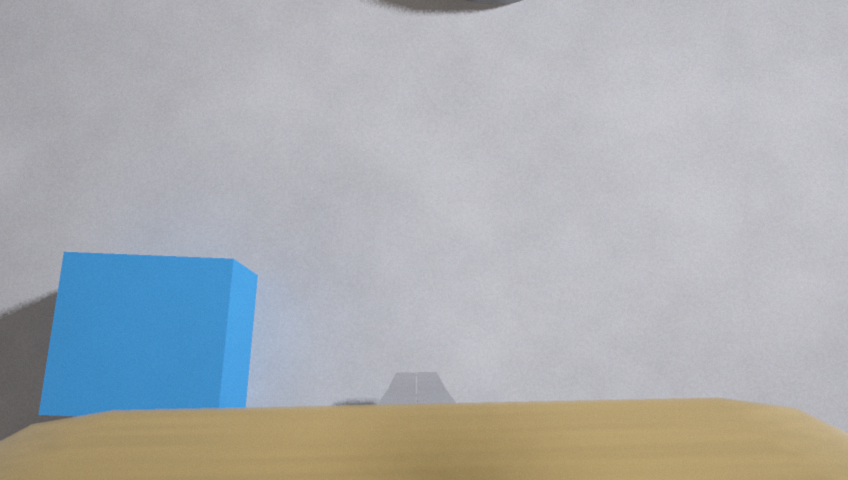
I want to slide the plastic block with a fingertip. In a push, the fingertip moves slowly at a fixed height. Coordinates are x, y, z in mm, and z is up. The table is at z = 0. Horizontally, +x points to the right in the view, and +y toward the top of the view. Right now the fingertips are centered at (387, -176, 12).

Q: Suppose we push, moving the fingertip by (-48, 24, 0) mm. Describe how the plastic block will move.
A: It slides, and turns counterclockwise by about 15° (seen from above).

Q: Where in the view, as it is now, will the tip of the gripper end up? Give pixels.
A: (224, 283)

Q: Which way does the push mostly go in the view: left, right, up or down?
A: left

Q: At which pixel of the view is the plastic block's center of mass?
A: (158, 338)

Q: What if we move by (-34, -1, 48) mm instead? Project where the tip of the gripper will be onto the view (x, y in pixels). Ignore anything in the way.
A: (219, 384)
